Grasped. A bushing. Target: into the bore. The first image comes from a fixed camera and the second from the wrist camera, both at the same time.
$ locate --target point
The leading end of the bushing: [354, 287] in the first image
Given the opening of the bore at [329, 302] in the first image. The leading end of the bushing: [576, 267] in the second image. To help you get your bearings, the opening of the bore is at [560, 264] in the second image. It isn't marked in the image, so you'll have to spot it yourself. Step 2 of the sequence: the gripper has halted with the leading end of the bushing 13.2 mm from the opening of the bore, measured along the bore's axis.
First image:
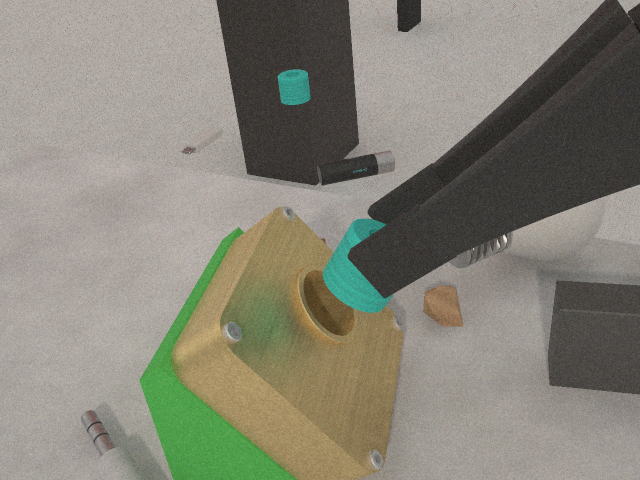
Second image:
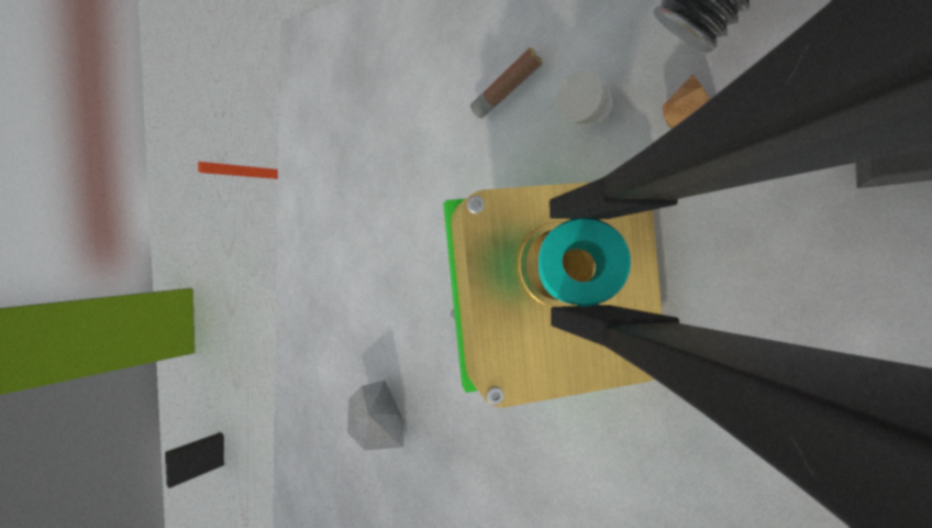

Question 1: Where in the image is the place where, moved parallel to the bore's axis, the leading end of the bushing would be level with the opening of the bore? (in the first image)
[328, 303]
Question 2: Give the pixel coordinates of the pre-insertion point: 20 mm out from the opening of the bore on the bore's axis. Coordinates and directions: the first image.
[369, 277]
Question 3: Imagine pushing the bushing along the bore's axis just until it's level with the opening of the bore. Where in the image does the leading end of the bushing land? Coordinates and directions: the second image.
[560, 266]
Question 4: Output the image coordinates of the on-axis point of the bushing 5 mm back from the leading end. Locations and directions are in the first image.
[361, 277]
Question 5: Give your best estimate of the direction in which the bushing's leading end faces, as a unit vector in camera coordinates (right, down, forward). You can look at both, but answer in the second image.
[0.18, 0.08, 0.98]
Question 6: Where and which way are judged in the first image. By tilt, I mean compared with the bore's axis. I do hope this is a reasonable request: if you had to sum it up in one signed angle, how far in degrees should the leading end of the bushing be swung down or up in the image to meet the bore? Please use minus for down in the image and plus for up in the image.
+22°
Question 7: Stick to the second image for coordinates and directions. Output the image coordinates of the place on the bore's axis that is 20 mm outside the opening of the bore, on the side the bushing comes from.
[586, 264]
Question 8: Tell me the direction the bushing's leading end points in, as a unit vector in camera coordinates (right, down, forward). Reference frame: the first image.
[-0.44, 0.76, 0.48]
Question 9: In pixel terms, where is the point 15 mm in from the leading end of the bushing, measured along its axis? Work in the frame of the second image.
[581, 263]
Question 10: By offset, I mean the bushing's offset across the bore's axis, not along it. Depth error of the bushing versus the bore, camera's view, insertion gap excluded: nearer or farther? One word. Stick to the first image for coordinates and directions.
nearer
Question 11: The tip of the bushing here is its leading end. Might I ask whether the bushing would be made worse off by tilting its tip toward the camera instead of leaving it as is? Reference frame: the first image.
No
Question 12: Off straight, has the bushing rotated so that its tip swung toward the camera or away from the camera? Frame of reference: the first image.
Away from the camera
